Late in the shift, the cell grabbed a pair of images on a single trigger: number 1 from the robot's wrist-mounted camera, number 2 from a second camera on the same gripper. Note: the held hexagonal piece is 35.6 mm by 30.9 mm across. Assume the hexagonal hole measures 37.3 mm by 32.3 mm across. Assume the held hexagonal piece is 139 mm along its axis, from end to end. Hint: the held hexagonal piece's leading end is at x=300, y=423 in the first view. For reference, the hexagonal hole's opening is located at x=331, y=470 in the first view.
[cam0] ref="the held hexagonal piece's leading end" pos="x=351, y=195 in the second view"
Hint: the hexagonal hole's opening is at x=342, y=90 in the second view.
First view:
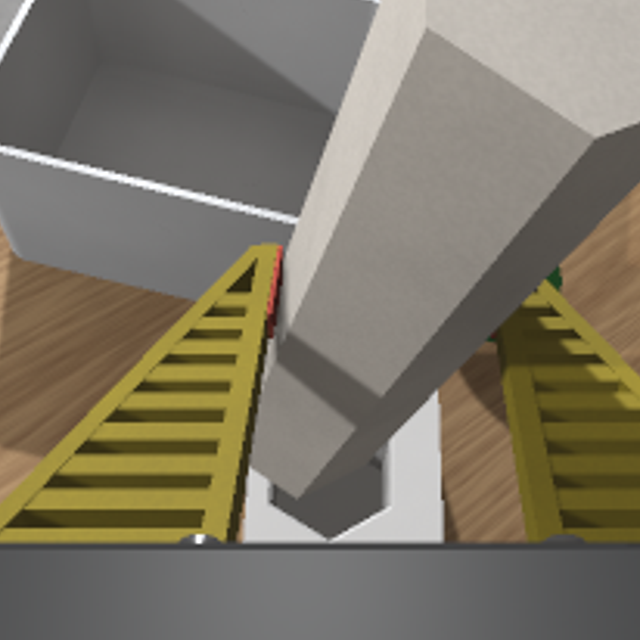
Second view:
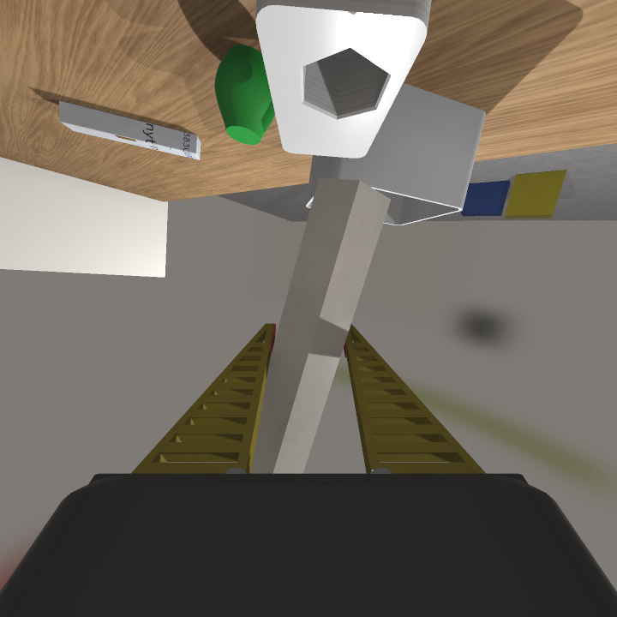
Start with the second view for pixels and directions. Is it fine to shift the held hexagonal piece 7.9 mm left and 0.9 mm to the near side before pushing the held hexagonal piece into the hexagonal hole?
Not yet. Swing the held hexagonal piece's back end 12° right, pivoting on its leading end. Then make that move, and guide it straight in.
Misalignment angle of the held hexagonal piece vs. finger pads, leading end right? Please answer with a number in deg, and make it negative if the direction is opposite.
+16
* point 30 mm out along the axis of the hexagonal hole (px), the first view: x=334, y=437
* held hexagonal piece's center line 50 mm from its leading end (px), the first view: x=352, y=341
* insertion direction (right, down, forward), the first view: [-0.07, 0.47, 0.88]
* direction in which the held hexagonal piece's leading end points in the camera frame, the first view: [-0.27, 0.44, 0.85]
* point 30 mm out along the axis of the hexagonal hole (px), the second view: x=335, y=169
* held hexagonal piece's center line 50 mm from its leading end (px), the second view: x=319, y=302
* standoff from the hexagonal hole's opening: 40.0 mm
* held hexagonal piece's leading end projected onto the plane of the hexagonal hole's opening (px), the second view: x=361, y=92
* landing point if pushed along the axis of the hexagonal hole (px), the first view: x=302, y=470
